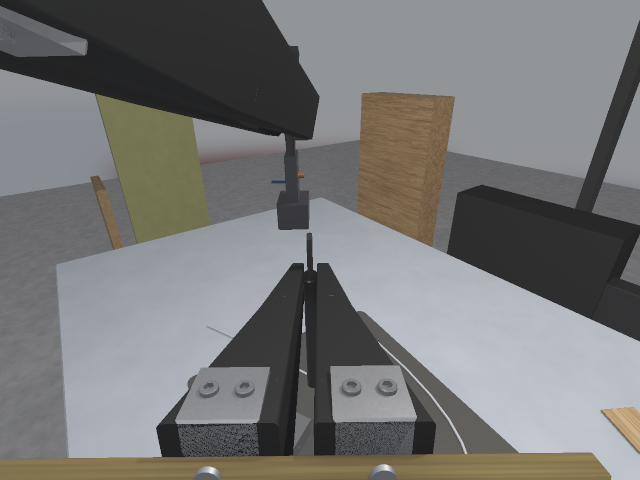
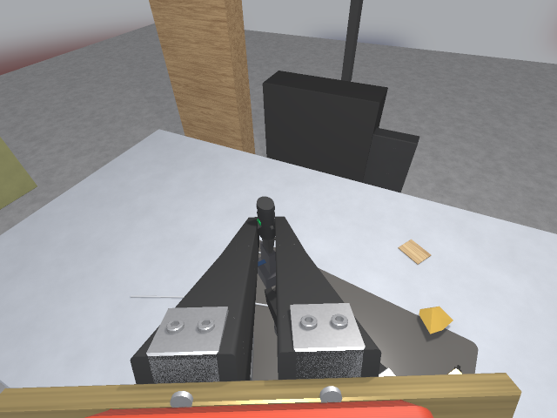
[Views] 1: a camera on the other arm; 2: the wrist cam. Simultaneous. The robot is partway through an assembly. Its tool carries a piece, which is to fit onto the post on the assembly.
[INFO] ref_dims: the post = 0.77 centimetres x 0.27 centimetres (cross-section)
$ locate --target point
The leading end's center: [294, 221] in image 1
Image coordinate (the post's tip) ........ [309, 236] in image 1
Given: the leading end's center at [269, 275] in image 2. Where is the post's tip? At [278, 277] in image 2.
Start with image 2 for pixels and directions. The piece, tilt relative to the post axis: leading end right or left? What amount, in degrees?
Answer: 0 degrees
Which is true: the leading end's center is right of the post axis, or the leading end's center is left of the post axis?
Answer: Left
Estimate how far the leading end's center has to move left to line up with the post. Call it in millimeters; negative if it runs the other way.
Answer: -6.3
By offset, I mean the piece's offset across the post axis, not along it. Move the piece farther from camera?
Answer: Yes
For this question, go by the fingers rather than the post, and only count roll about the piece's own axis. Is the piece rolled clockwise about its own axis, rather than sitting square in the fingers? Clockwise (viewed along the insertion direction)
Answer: No
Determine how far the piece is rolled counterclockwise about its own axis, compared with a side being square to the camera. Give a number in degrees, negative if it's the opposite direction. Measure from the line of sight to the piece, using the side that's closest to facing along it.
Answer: 24
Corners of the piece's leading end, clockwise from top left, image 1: [282, 213], [309, 213], [308, 229], [278, 230]
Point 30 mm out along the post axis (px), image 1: [307, 175]
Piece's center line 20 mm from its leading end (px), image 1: [292, 180]
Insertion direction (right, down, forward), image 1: [0.01, 0.88, 0.47]
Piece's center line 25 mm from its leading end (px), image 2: [268, 254]
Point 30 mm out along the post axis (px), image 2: [277, 253]
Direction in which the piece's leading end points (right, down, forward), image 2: [0.01, 0.70, 0.71]
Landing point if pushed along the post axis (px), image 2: [269, 280]
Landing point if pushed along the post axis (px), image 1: [295, 235]
